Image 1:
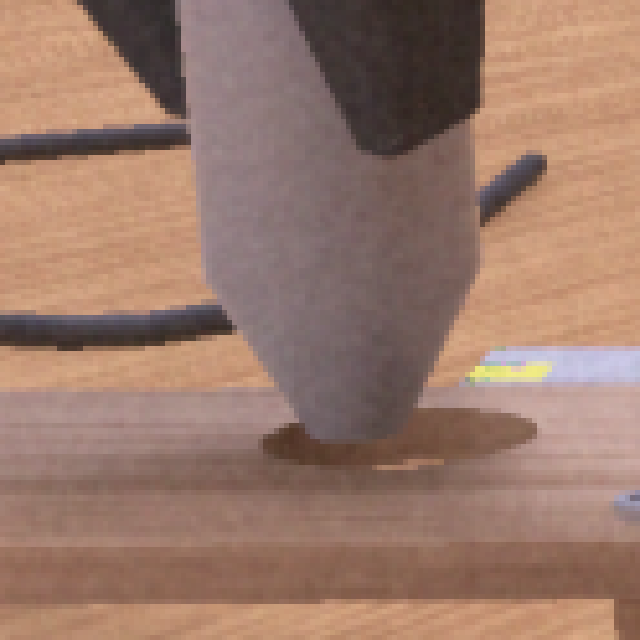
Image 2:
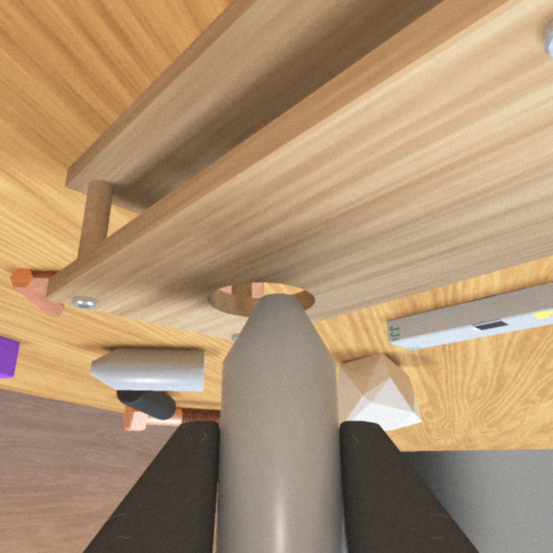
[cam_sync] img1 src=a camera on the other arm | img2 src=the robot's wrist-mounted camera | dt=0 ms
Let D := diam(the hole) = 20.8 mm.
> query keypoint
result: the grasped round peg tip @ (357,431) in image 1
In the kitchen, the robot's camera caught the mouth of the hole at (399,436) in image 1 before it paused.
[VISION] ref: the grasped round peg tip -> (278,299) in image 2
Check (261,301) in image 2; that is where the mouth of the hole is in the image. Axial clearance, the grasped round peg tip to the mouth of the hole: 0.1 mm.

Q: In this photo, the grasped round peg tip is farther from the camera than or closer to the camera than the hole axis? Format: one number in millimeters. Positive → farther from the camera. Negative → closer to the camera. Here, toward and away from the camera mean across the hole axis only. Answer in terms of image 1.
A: 2.0
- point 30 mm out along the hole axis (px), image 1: (368,37)
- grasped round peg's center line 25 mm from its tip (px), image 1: (329,101)
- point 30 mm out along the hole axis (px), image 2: (260,466)
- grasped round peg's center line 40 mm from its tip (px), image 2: (280,533)
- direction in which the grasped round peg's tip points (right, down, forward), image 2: [0.00, -0.93, 0.37]
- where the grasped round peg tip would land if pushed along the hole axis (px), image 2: (278,298)
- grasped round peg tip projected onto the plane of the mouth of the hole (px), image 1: (357,433)
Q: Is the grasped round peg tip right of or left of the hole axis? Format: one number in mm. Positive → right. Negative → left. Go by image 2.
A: 3.3
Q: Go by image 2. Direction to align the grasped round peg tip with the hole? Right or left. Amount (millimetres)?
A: left, 3.3 mm
